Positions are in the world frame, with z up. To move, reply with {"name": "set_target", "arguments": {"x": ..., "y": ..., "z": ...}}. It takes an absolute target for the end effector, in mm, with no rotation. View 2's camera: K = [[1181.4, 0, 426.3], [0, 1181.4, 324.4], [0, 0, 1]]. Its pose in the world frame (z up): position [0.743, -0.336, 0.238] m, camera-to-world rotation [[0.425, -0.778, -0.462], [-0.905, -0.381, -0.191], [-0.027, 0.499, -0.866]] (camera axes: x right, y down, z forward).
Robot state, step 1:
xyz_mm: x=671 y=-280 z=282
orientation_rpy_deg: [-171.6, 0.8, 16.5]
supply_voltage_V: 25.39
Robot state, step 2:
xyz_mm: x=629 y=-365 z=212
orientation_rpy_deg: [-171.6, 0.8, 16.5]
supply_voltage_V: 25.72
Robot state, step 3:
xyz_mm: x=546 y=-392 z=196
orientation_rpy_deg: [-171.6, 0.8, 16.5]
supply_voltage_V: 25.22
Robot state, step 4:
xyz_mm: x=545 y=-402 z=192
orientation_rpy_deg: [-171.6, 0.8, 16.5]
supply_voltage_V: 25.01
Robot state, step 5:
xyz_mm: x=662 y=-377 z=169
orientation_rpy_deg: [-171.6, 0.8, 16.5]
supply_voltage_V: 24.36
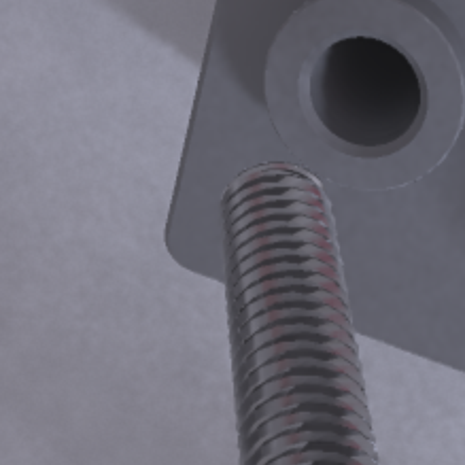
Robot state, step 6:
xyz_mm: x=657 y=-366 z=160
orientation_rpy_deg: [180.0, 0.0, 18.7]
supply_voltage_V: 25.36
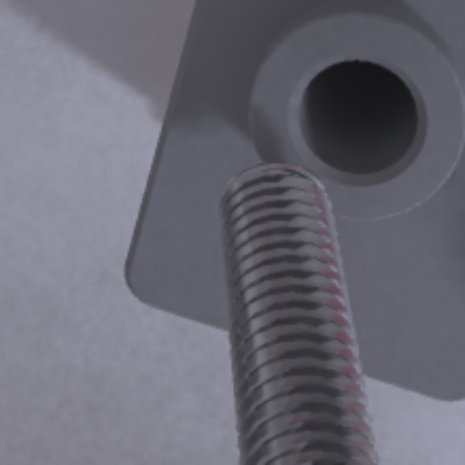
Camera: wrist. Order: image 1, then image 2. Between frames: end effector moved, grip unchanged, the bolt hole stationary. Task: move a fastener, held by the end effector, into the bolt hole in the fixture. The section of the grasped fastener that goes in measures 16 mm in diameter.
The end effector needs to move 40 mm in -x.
{"name": "set_target", "arguments": {"x": 617, "y": -366, "z": 160}}

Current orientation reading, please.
[180.0, 0.0, 18.7]

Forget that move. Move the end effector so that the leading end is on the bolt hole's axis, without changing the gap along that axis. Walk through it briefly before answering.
Now at x=657 y=-366 z=160
Move by x=14 y=-6 z=0
x: 657 + 14 = 671
y: -366 - 6 = -372
z: 160 + 0 = 160
Final answer: {"name": "set_target", "arguments": {"x": 671, "y": -372, "z": 160}}

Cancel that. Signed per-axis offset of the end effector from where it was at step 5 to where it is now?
x=-5 y=11 z=-9
